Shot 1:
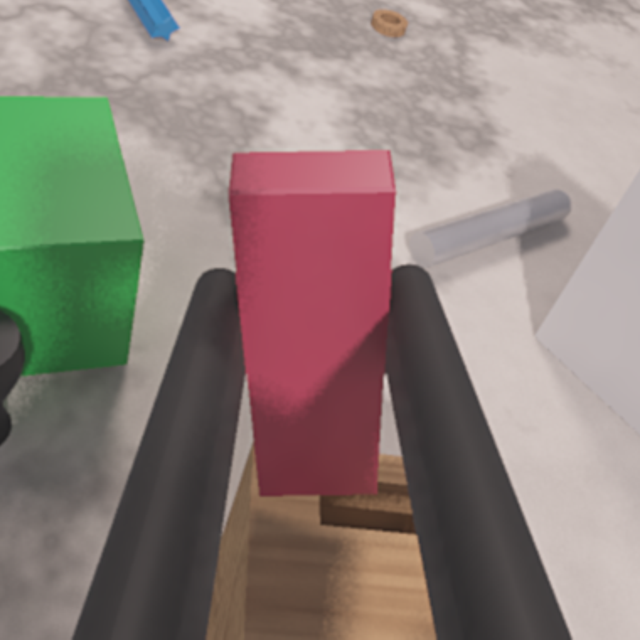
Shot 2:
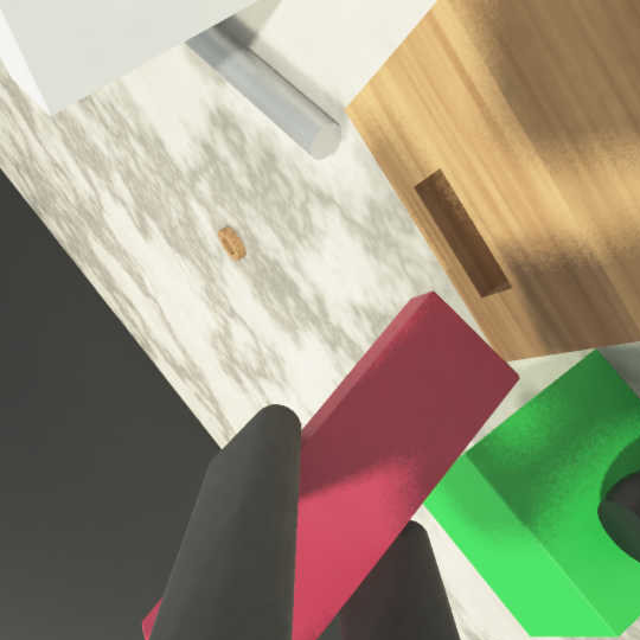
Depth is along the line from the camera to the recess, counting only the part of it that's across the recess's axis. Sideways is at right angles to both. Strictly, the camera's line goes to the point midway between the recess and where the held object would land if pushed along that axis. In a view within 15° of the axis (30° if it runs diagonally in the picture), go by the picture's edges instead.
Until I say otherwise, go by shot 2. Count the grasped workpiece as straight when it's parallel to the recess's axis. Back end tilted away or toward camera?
away
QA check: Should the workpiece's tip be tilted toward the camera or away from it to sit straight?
The tip should be tilted 4° away from the camera.
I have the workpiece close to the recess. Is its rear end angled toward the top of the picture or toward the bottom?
Bottom
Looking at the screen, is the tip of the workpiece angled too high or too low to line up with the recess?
Too high
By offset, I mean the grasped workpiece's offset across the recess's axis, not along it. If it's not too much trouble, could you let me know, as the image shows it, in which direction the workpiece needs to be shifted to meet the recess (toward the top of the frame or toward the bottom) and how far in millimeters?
Toward the top of the frame, 15.7 mm
